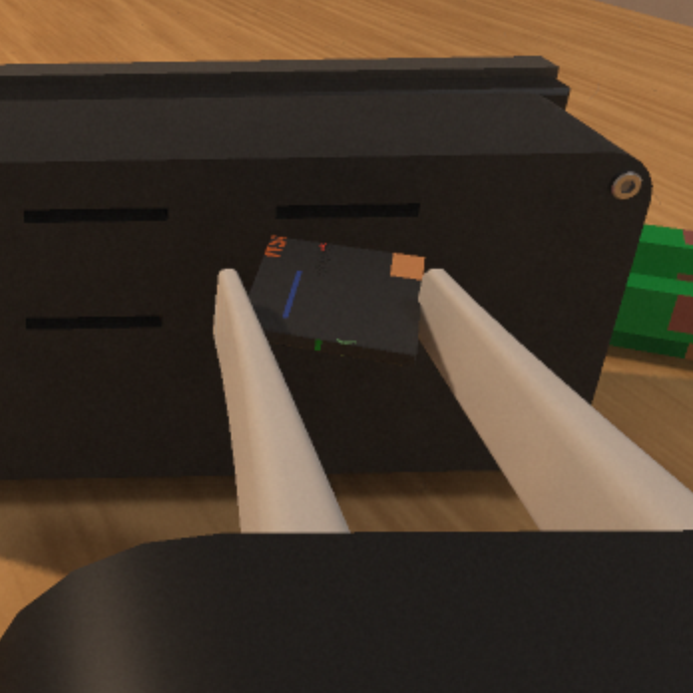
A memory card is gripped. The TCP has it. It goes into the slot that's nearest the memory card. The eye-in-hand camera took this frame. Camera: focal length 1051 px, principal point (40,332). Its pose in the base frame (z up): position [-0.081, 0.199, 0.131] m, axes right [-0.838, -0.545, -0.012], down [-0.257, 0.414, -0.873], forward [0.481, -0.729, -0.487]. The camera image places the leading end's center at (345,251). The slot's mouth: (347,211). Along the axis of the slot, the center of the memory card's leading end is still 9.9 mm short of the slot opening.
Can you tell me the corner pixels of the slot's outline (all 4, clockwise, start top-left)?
(276,205), (420,203), (418,216), (275,219)
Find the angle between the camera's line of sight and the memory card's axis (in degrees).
24
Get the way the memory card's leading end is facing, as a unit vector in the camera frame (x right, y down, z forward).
[0.33, -0.47, 0.82]
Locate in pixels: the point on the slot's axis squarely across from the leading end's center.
(364,234)
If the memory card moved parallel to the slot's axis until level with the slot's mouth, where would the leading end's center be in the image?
(330,227)
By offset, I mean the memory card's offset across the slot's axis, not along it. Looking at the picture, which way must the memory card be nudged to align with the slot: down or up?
Up
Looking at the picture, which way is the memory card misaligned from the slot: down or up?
Down
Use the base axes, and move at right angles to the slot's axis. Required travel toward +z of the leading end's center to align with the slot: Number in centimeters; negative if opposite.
0.3
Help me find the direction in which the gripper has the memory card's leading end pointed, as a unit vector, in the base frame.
[0.24, -0.97, 0.00]
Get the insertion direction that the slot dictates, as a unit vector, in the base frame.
[0.56, -0.83, 0.00]
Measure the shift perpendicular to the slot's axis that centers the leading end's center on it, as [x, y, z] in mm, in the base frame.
[-2.1, -1.4, 2.9]
